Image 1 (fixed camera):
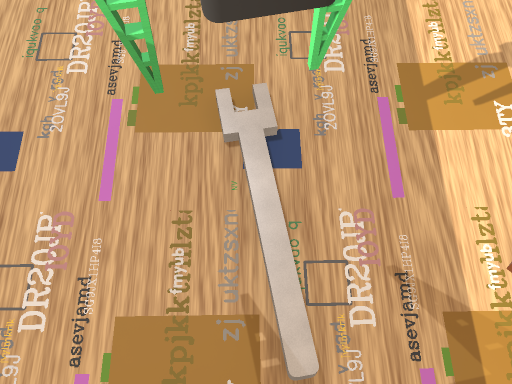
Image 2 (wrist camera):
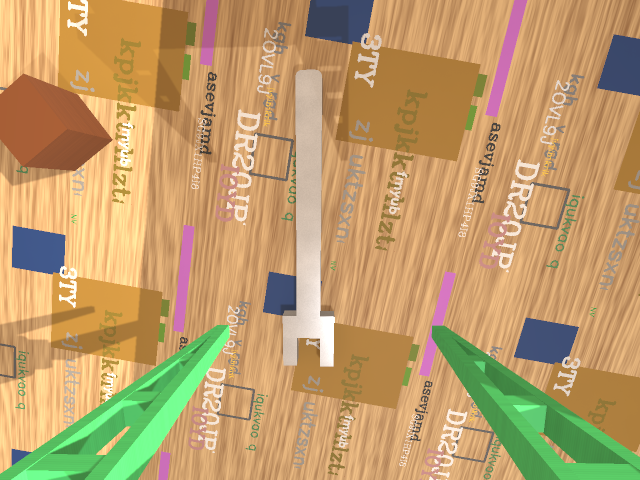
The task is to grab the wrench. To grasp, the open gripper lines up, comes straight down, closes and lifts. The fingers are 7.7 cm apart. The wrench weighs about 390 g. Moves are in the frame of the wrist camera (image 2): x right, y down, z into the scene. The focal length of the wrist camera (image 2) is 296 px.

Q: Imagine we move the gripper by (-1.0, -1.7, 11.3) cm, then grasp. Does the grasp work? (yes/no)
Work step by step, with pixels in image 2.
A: Open fingertips: (261, 262) and (362, 262)
Their height above the table: 0.8 cm
Way in: clear.
The fingers overlap it by 0.3 cm from their tips.
Width at the pads: 1.7 cm
Once gripped, the pads press on it head-on.
Weight: about 390 g
Center of mass: (309, 242), 1.5 cm horizontally from the middle of where it's gripped
The pads can hold that.
Answer: yes
